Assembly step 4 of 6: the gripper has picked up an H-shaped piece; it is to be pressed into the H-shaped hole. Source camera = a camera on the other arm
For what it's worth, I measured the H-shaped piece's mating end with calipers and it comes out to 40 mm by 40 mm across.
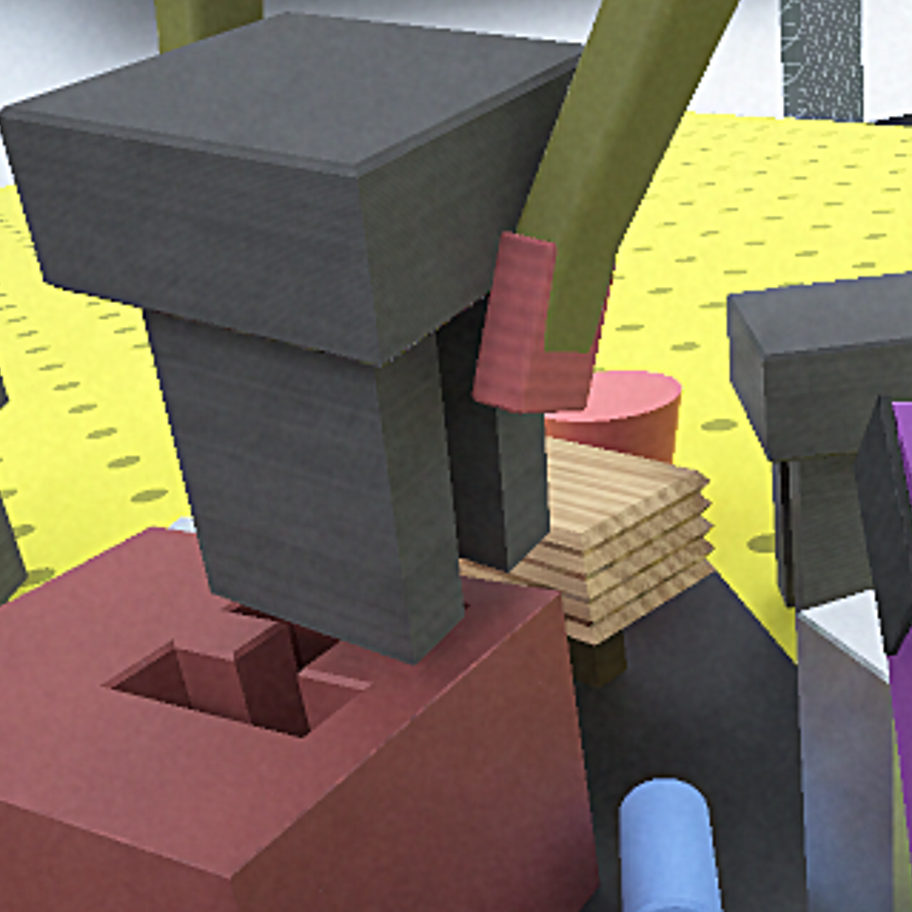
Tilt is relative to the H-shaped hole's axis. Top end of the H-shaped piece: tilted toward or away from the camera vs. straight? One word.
toward

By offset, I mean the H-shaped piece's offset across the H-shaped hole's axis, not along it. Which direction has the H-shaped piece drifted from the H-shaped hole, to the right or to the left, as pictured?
It has drifted to the right.

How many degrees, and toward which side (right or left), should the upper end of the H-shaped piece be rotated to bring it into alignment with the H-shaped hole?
2° to the left

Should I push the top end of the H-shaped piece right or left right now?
Left

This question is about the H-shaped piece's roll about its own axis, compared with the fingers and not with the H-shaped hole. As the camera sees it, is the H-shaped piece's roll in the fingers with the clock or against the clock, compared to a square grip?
against the clock

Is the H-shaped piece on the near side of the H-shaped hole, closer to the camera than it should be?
No
